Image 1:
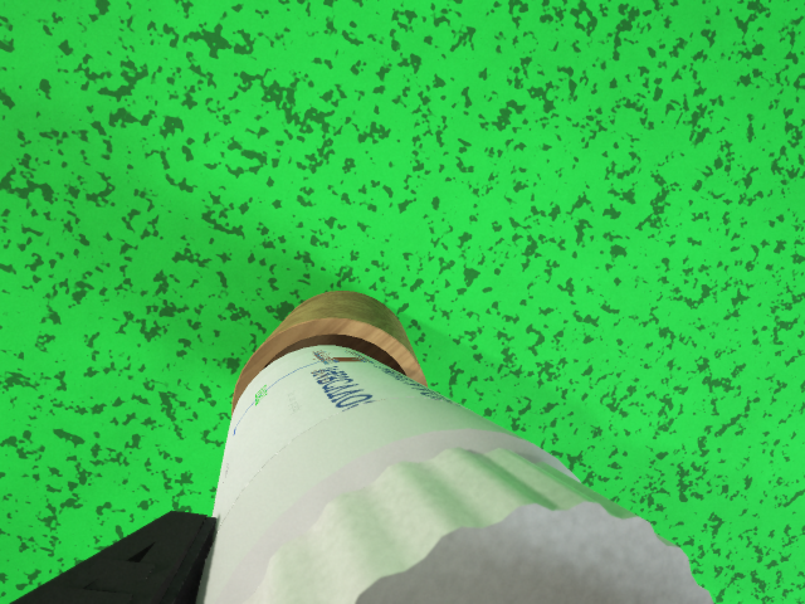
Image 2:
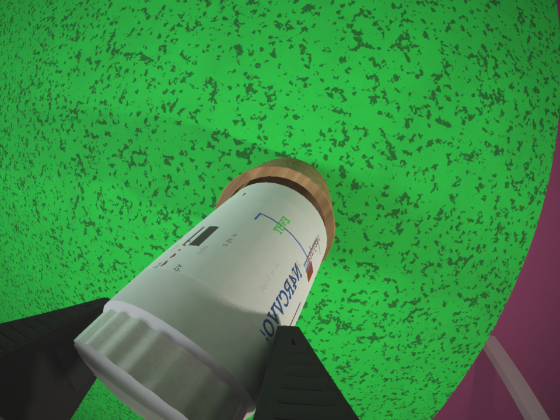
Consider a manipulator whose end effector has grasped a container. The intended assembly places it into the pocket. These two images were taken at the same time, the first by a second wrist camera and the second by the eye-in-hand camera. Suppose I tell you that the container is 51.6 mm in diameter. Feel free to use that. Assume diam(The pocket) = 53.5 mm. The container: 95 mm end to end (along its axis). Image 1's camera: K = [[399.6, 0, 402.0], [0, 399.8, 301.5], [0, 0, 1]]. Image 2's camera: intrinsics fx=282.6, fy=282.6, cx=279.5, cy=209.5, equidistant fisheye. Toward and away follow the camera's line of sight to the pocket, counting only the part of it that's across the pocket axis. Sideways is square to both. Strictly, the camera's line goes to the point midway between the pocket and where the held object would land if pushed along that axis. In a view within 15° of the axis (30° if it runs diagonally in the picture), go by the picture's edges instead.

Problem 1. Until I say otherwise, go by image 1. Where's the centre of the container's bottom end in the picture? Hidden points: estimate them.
(321, 430)
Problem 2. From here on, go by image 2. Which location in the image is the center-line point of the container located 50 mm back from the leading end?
(222, 301)
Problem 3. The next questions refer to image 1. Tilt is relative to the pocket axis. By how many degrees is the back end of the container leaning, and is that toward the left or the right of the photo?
13°, toward the right.
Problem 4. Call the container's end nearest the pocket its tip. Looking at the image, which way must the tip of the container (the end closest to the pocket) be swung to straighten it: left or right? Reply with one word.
right
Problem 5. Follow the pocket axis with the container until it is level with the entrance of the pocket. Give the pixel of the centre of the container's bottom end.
(324, 416)
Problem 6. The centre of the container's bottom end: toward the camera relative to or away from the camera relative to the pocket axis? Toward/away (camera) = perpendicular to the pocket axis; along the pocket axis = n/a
Away
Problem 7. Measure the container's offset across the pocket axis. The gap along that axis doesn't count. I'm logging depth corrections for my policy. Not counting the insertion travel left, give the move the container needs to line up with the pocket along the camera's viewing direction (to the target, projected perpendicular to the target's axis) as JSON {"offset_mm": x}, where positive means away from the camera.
{"offset_mm": -1.2}
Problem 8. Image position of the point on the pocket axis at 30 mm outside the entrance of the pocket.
(325, 468)
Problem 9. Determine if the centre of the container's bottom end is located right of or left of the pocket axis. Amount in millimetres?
Left, 2.7 mm
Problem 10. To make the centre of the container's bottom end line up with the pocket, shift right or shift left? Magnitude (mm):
Right, 2.7 mm
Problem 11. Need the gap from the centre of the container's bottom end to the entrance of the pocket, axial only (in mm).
9.0 mm
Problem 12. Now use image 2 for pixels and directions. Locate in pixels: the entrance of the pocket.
(272, 228)
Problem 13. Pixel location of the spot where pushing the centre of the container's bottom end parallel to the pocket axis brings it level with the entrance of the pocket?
(277, 226)
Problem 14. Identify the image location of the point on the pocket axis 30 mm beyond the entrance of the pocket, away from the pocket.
(260, 250)
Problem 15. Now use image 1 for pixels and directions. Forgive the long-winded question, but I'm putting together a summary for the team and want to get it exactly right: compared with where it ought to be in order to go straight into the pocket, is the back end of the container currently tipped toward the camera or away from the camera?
Toward
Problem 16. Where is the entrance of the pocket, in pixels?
(333, 414)
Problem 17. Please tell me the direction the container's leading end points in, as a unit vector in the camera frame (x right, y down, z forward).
[-0.35, -0.01, 0.94]
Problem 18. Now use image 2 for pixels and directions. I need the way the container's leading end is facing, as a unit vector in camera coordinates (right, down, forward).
[0.34, -0.42, 0.84]
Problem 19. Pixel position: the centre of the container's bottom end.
(274, 231)
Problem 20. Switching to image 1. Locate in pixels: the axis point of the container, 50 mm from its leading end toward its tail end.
(365, 516)
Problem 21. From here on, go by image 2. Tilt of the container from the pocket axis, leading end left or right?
Right
